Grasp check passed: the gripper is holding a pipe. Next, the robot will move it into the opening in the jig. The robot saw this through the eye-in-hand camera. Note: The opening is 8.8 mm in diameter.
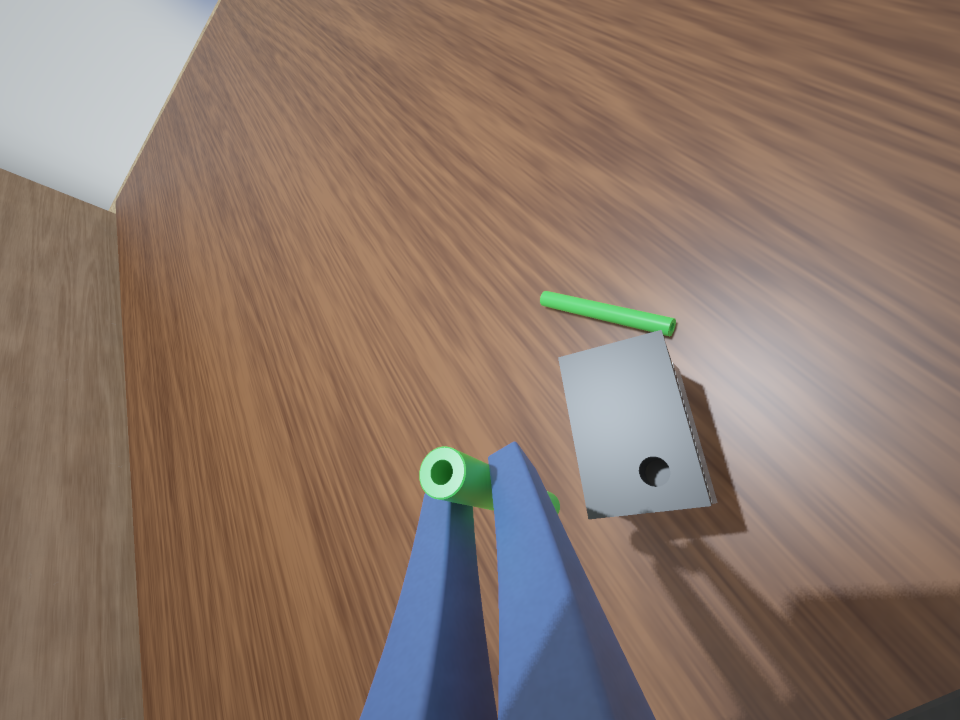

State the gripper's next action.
Swing the pipe's rear end 5 degrees to the left and 6 degrees toward the bottom of the picture, pivoting on its leading end. Shift the pipe 27.7 mm to the right and 9.7 mm toward the top of the picture. Then slide it straight in.
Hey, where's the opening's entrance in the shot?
(654, 471)
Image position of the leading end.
(546, 506)
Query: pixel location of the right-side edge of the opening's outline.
(670, 471)
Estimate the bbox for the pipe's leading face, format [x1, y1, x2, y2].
[532, 491, 559, 521]
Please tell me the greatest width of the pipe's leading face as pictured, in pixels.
30 px
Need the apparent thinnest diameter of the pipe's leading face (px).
27 px
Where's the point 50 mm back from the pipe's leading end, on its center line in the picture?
(480, 484)
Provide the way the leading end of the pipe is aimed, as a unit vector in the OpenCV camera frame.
[0.37, 0.36, 0.85]
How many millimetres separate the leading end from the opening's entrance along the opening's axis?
Can't tell exactly when looking along the axis: about 8 to 23 mm. A look from the side would help.
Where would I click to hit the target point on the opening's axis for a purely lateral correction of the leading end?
(645, 468)
